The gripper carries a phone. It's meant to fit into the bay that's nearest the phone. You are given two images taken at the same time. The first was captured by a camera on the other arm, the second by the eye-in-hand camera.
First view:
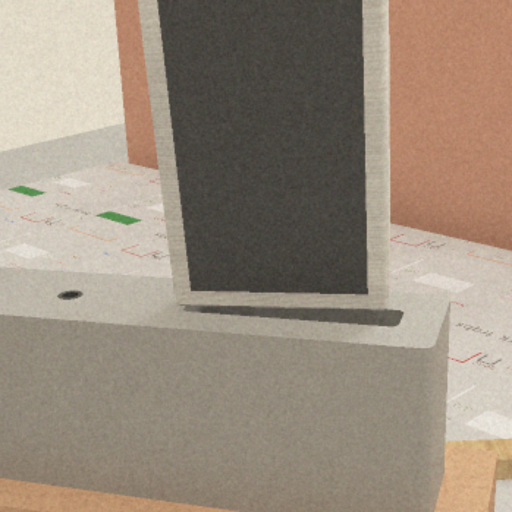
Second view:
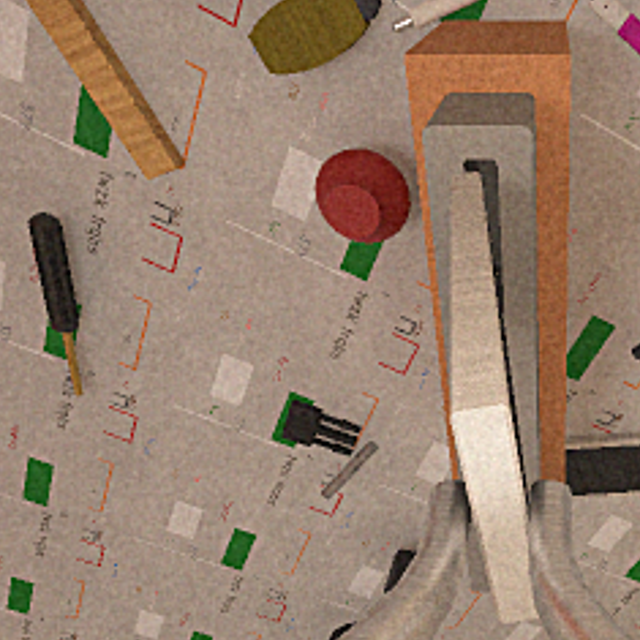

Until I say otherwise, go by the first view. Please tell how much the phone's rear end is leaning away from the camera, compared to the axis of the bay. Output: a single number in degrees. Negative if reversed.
-7
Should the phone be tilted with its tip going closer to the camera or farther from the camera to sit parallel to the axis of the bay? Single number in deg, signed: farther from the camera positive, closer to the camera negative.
-7
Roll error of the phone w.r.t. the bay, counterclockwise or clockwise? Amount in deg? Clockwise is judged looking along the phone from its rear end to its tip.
counterclockwise, 6°
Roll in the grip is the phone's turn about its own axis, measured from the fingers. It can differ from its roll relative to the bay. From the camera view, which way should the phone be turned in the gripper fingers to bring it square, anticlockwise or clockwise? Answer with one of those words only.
clockwise
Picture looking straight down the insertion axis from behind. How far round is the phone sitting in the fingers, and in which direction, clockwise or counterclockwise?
6° counterclockwise
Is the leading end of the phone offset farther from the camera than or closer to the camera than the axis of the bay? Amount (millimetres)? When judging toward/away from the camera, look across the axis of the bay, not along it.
farther, 3.1 mm
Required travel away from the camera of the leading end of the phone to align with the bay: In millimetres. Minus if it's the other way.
-3.1
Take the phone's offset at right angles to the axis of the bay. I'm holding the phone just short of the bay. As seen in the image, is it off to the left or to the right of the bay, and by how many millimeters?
To the left, 2.4 mm
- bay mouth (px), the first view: [291, 310]
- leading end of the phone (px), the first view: [281, 300]
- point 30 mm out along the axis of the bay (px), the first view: [287, 198]
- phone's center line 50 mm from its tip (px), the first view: [269, 115]
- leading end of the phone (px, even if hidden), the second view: [478, 252]
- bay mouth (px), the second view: [485, 242]
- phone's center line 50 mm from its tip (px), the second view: [484, 319]
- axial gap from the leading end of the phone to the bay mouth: 1.7 mm
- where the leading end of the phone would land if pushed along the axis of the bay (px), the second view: [478, 251]
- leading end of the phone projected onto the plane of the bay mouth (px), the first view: [281, 306]
